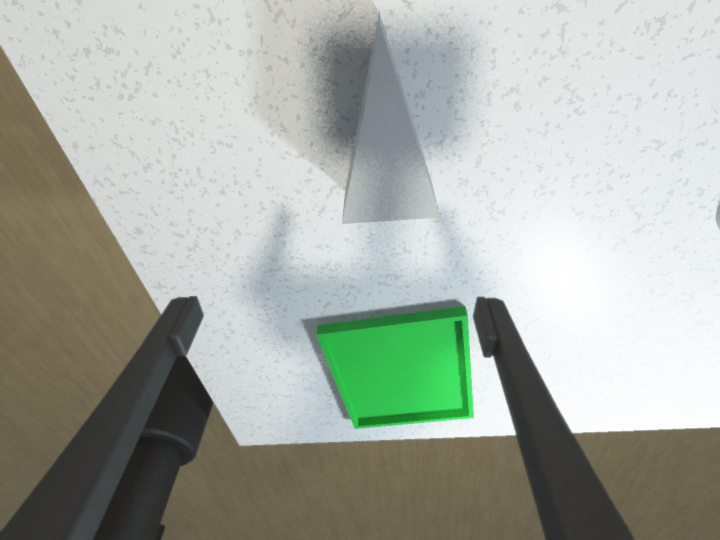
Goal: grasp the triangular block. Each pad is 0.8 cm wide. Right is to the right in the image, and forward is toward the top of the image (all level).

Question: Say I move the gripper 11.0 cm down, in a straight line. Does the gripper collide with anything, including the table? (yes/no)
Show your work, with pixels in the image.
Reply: Path of the gripper's tip: [336, 305] to [350, 150]
Height above the table: 16.8 cm to 5.8 cm
Nothing is in the way.
Answer: no
